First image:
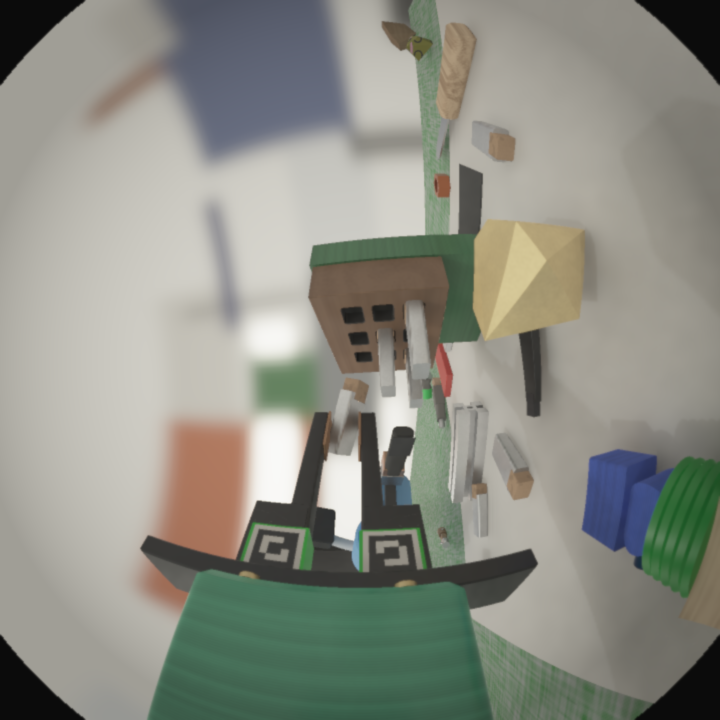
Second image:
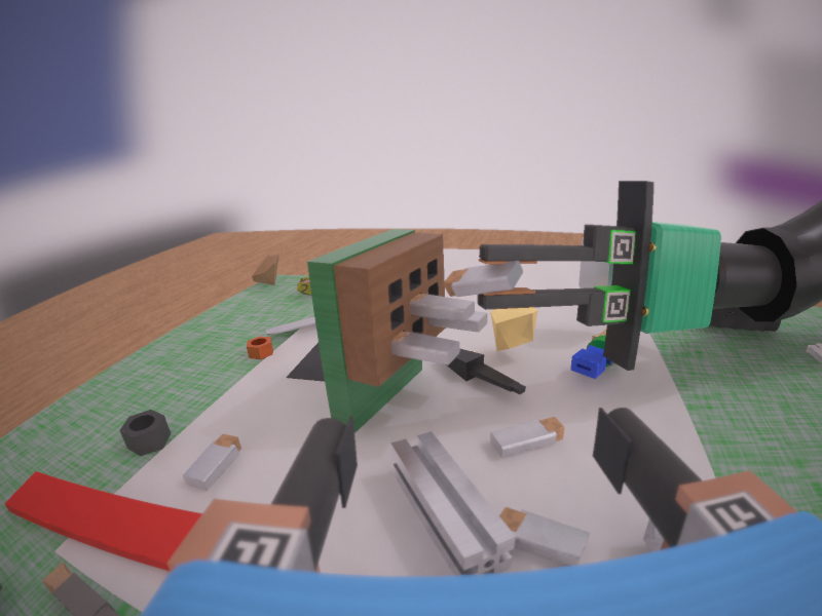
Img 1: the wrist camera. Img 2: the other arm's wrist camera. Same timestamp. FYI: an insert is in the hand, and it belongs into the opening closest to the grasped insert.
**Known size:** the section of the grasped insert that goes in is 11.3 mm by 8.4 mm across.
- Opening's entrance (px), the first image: [359, 338]
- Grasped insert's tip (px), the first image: [357, 381]
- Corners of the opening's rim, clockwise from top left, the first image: [348, 333], [366, 331], [369, 344], [352, 345]
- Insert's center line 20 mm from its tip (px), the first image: [347, 421]
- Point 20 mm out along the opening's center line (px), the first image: [358, 374]
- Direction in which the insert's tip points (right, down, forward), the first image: [0.25, -0.94, 0.24]
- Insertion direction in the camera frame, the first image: [0.00, -0.88, 0.47]
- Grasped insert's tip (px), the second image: [451, 283]
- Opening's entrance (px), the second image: [415, 279]
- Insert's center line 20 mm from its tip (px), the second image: [484, 278]
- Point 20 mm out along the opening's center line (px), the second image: [450, 283]
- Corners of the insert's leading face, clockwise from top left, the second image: [452, 271], [459, 284], [449, 296], [442, 283]
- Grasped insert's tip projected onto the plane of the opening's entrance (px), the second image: [411, 279]
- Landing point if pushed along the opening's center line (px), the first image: [357, 342]

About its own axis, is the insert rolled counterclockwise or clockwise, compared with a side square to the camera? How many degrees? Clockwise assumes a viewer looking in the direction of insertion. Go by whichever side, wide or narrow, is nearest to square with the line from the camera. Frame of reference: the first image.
31 degrees counterclockwise

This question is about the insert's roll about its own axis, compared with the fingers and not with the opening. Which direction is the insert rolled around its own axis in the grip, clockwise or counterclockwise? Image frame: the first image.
Counterclockwise

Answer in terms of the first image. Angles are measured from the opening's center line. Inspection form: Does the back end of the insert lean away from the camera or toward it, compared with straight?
The back end leans 13° away from the camera.

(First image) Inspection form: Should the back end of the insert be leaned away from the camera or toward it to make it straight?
The back end should be leaned 13° toward the camera.

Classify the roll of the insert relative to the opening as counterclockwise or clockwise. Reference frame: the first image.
Counterclockwise

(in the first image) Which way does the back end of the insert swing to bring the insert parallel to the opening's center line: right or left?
Right

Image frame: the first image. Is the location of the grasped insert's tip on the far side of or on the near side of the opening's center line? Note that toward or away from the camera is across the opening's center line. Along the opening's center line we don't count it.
Far side

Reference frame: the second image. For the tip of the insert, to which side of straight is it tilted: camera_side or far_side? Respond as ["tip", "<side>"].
["tip", "far_side"]

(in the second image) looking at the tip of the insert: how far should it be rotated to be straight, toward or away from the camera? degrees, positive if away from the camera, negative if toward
-16°
